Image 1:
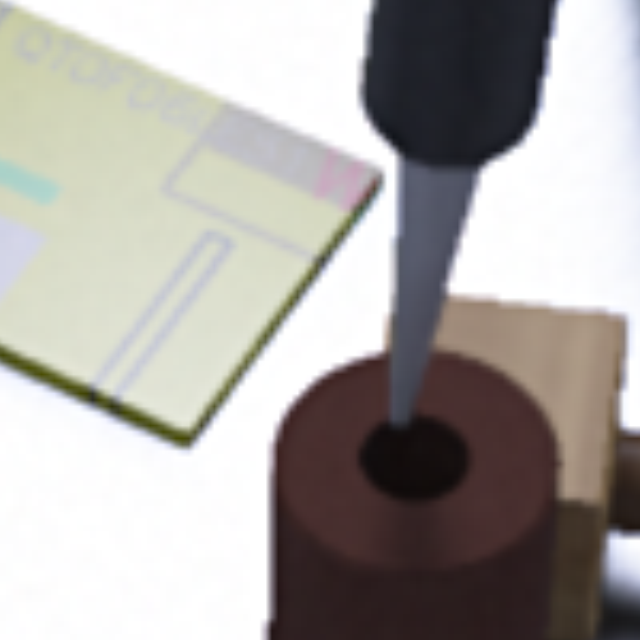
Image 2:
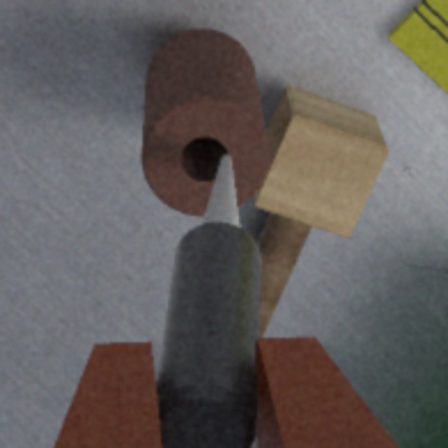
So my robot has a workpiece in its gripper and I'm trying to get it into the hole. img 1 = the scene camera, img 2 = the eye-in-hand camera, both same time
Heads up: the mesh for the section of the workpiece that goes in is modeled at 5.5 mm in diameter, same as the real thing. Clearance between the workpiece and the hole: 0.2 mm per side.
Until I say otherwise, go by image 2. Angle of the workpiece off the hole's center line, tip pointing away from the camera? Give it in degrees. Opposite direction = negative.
-2

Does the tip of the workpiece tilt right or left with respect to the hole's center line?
Right

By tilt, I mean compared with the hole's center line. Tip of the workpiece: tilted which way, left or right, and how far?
4° to the right
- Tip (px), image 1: (400, 417)
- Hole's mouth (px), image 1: (414, 457)
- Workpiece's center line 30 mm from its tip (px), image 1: (452, 78)
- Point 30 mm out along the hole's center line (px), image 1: (433, 95)
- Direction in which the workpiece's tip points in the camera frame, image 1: [-0.01, 0.57, 0.82]
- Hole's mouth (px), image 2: (204, 159)
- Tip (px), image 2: (226, 158)
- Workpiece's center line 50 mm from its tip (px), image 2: (209, 361)
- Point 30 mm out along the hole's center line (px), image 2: (209, 257)
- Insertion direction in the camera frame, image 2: [0.04, -0.45, 0.89]
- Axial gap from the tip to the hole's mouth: 0 mm
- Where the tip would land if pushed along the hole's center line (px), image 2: (226, 158)
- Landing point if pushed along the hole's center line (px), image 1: (400, 419)
